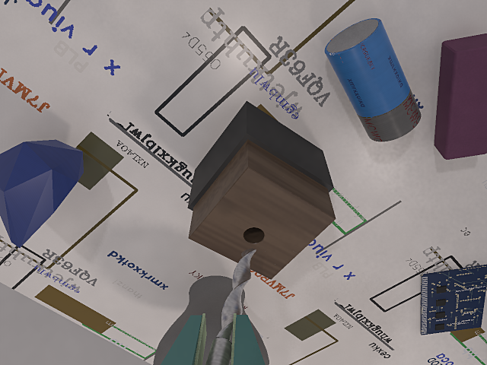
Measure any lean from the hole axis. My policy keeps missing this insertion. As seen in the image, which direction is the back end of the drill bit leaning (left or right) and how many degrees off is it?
Left, 11 degrees

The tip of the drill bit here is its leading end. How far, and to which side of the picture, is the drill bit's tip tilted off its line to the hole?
11° to the right

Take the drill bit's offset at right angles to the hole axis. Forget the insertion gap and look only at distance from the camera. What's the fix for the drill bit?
Move it away from the camera.

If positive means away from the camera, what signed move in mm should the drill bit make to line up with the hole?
+4.1 mm

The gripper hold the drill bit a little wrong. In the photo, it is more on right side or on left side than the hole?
Left side

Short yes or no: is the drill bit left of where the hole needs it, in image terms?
Yes

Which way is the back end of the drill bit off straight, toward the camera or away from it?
Toward the camera, by 3°.

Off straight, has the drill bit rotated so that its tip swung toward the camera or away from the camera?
Away from the camera
